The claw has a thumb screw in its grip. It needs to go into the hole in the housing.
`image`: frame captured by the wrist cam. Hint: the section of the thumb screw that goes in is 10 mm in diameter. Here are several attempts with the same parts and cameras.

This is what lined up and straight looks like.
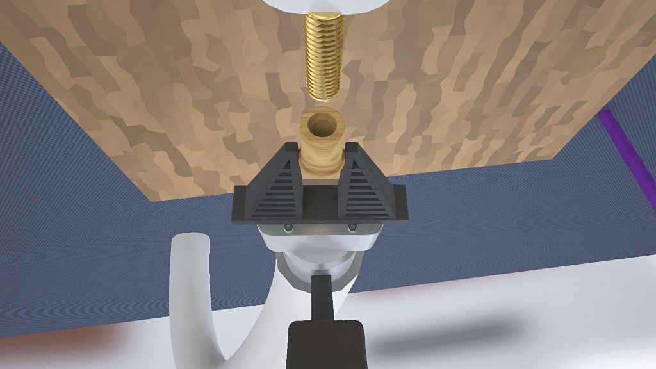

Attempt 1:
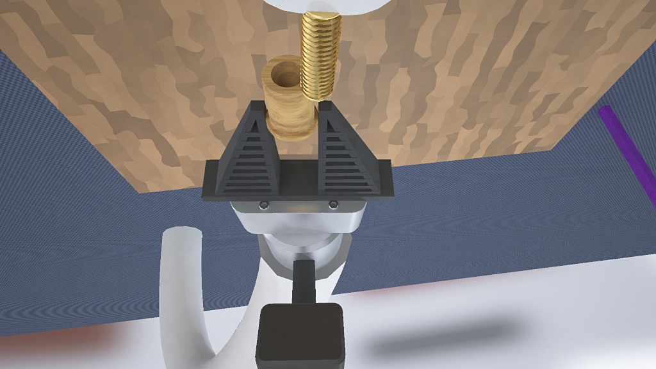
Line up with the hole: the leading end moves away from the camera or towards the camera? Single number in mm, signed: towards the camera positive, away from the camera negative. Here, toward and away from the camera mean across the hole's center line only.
-6.4
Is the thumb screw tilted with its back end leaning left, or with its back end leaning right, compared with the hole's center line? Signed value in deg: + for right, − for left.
3
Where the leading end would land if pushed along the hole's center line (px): (316, 89)
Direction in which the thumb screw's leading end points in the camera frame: [-0.07, 0.41, 0.91]
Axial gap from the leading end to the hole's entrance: 0.4 mm

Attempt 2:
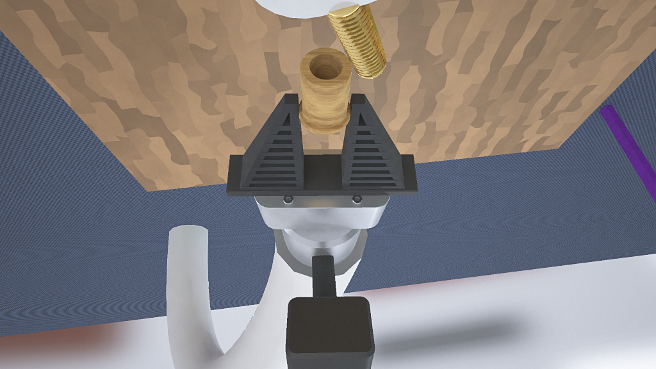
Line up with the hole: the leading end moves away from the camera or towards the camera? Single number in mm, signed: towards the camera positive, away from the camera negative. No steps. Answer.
-0.2
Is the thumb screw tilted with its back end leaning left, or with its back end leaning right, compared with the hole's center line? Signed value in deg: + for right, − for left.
-19
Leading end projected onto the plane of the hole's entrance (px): (369, 71)
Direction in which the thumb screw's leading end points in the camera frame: [0.32, 0.20, 0.93]
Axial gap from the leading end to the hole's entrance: 3.0 mm
